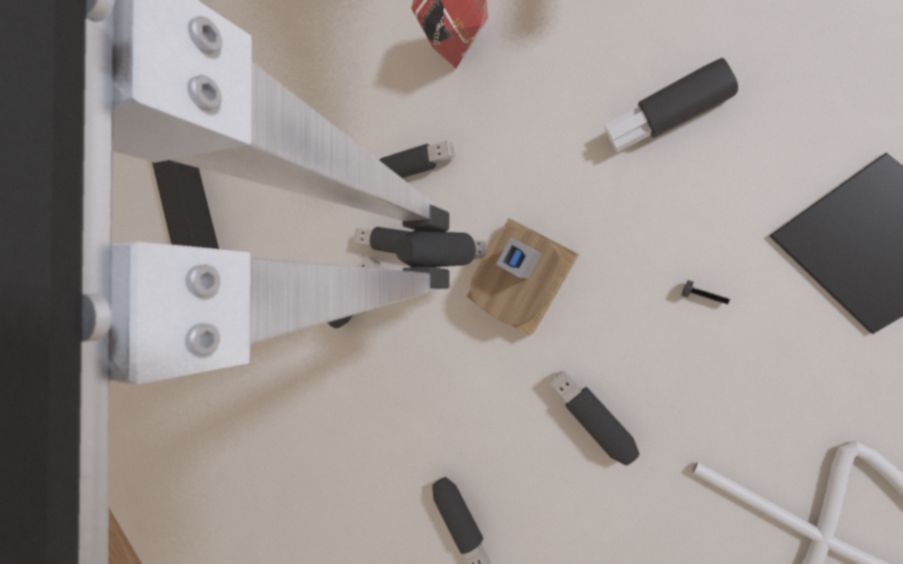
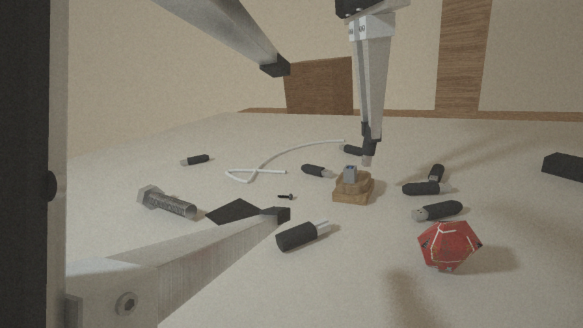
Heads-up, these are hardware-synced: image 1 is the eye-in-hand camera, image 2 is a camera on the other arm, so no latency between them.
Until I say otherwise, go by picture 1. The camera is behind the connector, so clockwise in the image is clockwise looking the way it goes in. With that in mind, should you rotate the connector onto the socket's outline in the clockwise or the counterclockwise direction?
Rotate it in the clockwise direction.
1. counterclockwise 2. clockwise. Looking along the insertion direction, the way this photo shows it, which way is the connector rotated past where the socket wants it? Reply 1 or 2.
1
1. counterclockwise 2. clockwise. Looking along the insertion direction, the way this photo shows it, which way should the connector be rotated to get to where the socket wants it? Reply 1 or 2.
2
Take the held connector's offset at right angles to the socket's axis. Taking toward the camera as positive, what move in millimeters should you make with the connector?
15.5 mm
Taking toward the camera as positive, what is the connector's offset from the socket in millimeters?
-15.5 mm
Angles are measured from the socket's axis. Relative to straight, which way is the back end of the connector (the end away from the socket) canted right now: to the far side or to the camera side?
Far side
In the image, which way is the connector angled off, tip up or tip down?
Tip up
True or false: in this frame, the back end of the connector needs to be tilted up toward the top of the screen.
True
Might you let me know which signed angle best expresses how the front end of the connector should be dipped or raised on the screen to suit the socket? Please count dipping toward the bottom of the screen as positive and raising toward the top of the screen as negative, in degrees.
+7.5°
